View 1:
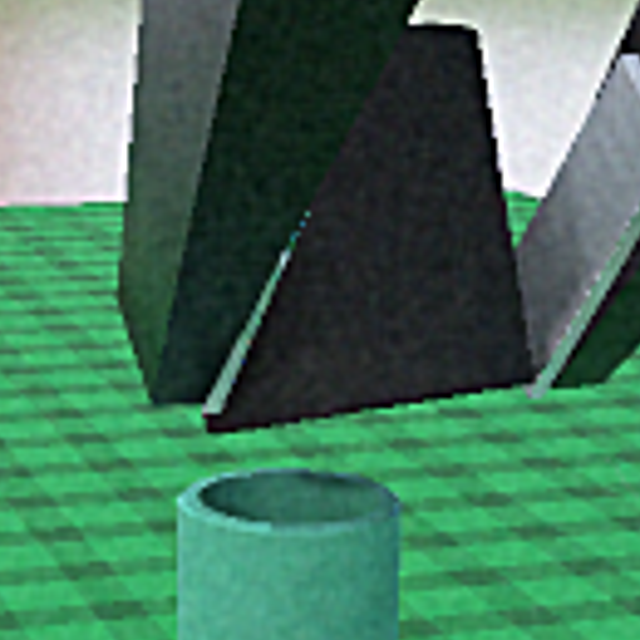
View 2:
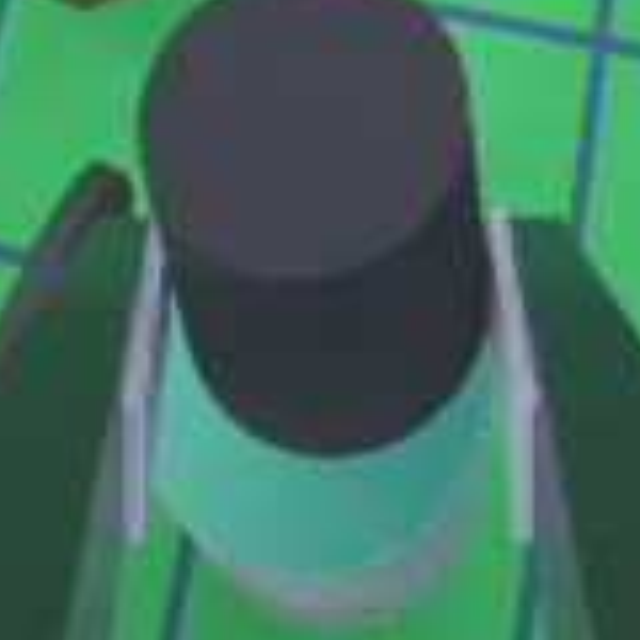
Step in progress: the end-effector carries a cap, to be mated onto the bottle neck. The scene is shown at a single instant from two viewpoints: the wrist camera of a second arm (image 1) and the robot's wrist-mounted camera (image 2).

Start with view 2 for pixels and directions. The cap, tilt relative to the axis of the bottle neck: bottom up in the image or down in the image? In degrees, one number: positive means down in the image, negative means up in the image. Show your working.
Bottom at (337, 296)
10 mm back along its center line: (319, 203)
If it were straight, that would be at (330, 261)
The difference has a component of 60.4 px up in the image
At about 19.84 px/mm, that's 60.4 / 19.84 = 3.0 mm
Its back end leans asin(3.0 / 10) = 17° that way, so its bottom points down in the image
Answer: 17

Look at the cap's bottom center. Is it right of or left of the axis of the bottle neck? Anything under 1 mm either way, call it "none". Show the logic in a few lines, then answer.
Bottom at (337, 296), bottle neck at (282, 266)
Gap along the axis ≈ 5.3 mm
Pushed straight on, it lands at (340, 313)
Its miss has a component of 57.7 px right
Scale that way ≈ 16.48 px/mm
Offset = 57.7 / 16.48 = 3.5 mm
Answer: right

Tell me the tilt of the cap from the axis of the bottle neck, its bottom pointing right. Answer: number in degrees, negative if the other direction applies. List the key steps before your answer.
Bottom at (337, 296)
10 mm back along its center line: (319, 203)
If it were straight, that would be at (330, 261)
The difference has a component of 11.1 px left
At about 18.05 px/mm, that's 11.1 / 18.05 = 0.6 mm
Its back end leans asin(0.6 / 10) = 3° that way, so its bottom points right
Answer: 3

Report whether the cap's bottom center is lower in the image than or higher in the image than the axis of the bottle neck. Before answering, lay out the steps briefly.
Bottom at (337, 296), bottle neck at (282, 266)
Gap along the axis ≈ 5.3 mm
Pushed straight on, it lands at (340, 313)
Its miss has a component of 47.4 px down in the image
Scale that way ≈ 18.38 px/mm
Offset = 47.4 / 18.38 = 2.6 mm
Answer: lower
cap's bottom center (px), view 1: (370, 410)
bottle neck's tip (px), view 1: (290, 497)
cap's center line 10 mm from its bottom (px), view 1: (341, 228)
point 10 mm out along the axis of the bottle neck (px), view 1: (294, 319)
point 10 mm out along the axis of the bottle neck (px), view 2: (273, 231)
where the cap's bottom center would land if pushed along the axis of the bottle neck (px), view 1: (367, 503)
